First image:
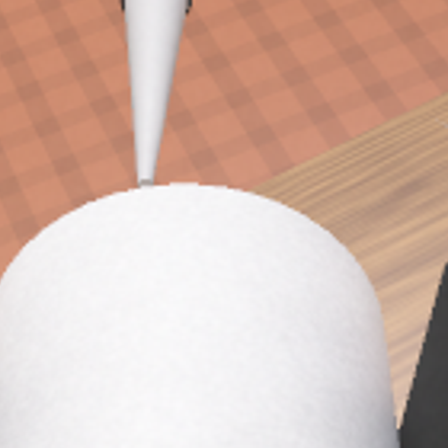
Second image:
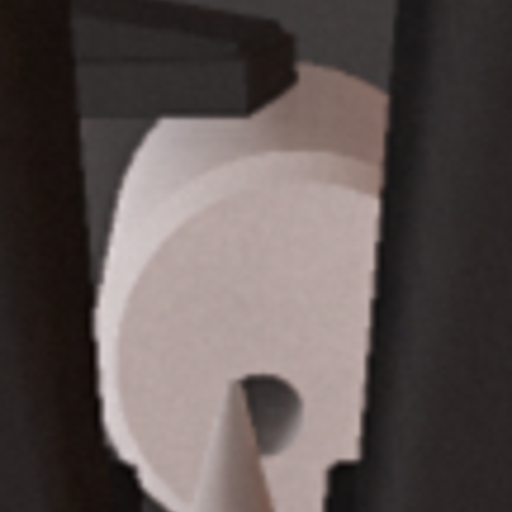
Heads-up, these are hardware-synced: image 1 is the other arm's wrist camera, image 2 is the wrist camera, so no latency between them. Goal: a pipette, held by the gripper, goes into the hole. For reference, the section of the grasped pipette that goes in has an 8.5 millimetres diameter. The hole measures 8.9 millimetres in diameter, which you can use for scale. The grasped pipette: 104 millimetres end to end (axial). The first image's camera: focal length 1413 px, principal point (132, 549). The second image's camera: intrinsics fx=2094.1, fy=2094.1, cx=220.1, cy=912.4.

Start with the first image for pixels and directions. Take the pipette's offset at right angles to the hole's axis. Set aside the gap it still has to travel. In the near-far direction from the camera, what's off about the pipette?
It's too near the camera.
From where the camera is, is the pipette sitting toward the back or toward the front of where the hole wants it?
front
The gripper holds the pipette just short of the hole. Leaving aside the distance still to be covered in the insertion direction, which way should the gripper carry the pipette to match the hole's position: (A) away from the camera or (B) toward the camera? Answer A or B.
A
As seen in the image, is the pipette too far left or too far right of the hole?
Too far left
